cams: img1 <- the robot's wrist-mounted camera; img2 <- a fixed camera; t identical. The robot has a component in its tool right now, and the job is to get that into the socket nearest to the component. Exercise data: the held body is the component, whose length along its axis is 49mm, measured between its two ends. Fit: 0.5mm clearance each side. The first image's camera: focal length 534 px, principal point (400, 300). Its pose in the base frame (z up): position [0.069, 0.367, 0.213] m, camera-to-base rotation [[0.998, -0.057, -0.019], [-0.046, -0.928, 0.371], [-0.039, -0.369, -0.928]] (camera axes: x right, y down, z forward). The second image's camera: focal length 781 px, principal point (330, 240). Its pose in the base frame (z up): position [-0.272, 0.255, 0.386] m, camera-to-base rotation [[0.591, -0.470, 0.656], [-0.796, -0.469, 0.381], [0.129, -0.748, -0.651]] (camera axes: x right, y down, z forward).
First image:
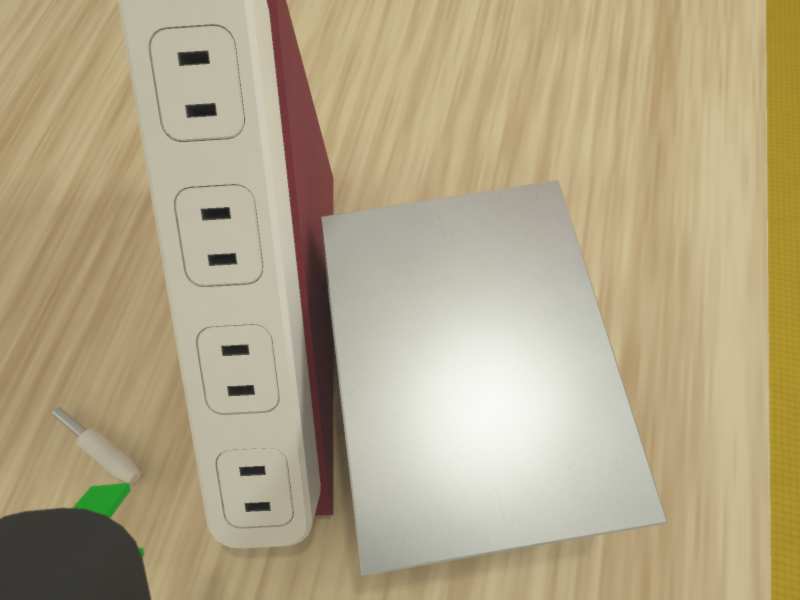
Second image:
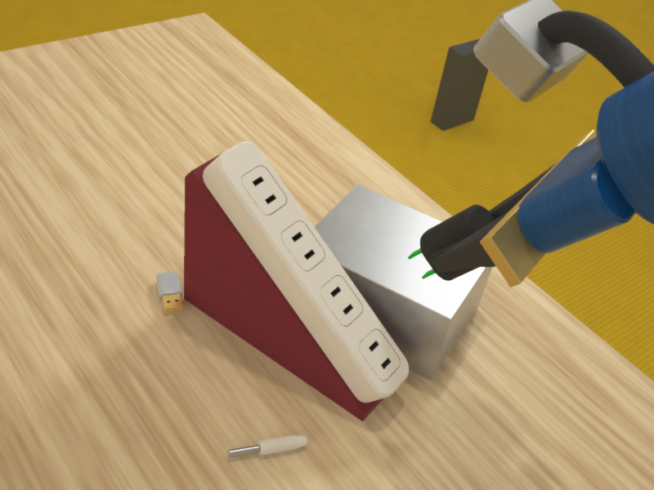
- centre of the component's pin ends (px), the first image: (119, 519)
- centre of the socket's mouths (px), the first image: (238, 370)
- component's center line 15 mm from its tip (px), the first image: (73, 585)
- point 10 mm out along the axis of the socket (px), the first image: (227, 384)
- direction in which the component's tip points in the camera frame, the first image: [-0.06, -0.24, 0.97]
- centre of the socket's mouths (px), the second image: (341, 300)
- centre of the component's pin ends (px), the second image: (417, 265)
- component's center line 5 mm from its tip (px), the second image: (424, 262)
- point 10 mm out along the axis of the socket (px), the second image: (351, 295)
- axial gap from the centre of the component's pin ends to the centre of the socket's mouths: 67.9 mm
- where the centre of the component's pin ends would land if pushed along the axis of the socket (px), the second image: (342, 301)
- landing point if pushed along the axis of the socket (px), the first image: (237, 372)

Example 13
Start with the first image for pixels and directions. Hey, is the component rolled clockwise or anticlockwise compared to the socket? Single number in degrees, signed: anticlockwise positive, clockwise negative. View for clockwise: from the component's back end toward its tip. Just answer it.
0

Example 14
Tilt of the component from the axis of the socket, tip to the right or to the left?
left

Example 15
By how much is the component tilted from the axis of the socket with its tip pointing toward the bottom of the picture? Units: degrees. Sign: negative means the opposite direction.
0

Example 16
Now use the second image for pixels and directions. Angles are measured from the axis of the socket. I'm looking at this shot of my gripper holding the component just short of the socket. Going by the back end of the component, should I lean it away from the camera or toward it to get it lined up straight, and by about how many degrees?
Toward the camera, 4°

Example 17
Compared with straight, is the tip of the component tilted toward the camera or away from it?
The tip is tilted 4° toward the camera.
